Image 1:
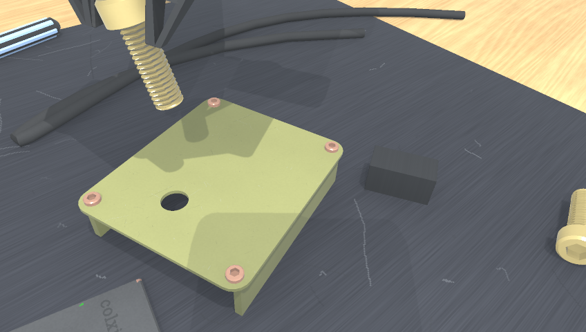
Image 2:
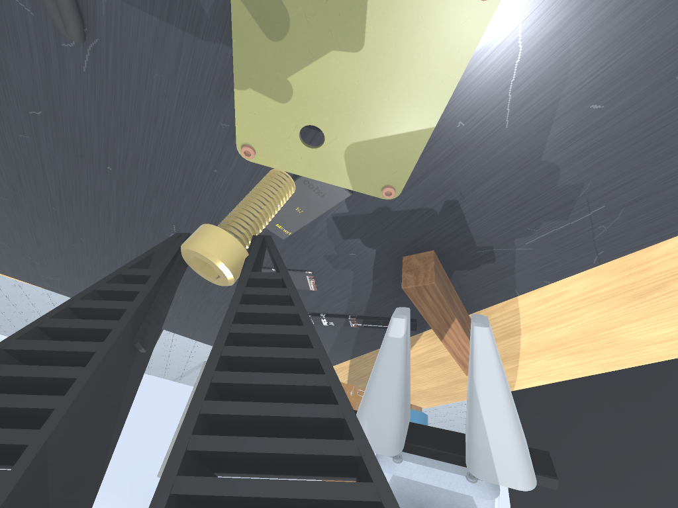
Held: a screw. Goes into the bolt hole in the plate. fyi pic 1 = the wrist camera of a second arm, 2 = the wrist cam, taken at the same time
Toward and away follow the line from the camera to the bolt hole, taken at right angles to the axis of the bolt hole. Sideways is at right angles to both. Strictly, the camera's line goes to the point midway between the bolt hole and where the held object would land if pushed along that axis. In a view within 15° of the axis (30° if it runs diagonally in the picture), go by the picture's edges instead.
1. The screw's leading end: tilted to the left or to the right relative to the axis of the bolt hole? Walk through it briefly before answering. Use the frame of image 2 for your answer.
Leading end at (282, 181)
30 mm back along its center line: (221, 250)
If it were straight, that would be at (252, 258)
The difference has a component of 32.3 px to the left
At about 4.07 px/mm, that's 32.3 / 4.07 = 7.9 mm
Its back end leans asin(7.9 / 30) = 15° that way, so its leading end points to the right
Answer: Right

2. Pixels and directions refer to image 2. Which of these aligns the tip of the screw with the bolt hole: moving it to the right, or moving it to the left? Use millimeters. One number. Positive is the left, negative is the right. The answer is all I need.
-4.1

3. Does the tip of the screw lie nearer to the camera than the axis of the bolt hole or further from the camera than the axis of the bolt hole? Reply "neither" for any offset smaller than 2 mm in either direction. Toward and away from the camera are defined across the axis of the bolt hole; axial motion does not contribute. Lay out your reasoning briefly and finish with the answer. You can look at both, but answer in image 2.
Image 2: leading end at (282, 181), bolt hole at (311, 137)
Image 1: leading end at (169, 102), bolt hole at (174, 200)
Let g be the gap along the axis, d the offset away from image 2's camera, and s the offset to the right in image 2
s ≈ -4.1 mm
In image 2 it looks 15.5 mm out along the axis: 0.58 g + 0.82 d + 0.02 s = 15.5
In image 1 it looks 32.2 mm out along the axis: 0.69 g - 0.39 d - 0.6 s = 32.2
Solving: g = 38.5 mm, d = -8.2 mm
Answer: Nearer

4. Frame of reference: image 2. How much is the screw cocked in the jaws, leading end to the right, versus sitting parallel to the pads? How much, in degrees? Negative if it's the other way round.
24
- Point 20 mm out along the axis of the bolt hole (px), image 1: (166, 161)
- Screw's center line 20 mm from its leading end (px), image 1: (144, 46)
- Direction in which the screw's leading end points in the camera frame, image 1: [0.22, 0.77, 0.60]
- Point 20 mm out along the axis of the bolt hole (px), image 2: (300, 168)
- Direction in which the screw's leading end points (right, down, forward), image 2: [0.43, -0.71, 0.56]
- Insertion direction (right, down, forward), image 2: [0.15, -0.78, 0.60]
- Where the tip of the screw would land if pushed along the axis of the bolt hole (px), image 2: (308, 116)
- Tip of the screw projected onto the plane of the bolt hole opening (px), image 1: (183, 184)

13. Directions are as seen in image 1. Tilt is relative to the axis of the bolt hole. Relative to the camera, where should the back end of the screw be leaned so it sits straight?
Toward the camera

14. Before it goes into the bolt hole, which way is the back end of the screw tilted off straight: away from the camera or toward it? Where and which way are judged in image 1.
The back end is tilted 10° away from the camera.
